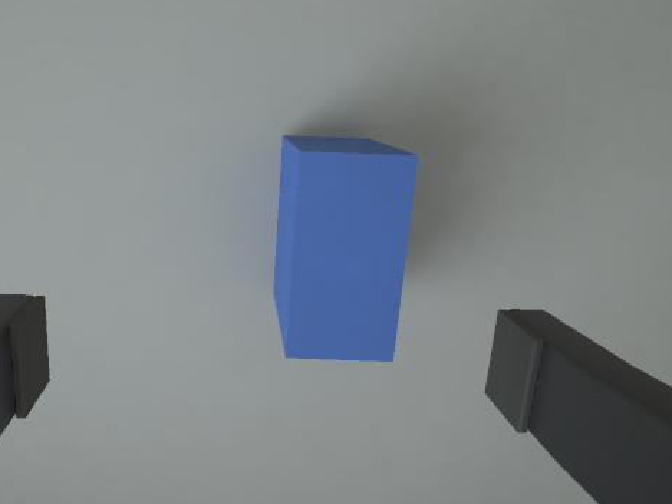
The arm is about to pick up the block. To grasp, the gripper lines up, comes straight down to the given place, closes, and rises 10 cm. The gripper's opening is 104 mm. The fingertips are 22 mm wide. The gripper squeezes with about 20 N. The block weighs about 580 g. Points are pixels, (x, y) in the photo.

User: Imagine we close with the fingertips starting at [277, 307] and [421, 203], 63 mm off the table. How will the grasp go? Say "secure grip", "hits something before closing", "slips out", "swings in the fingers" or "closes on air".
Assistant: hits something before closing
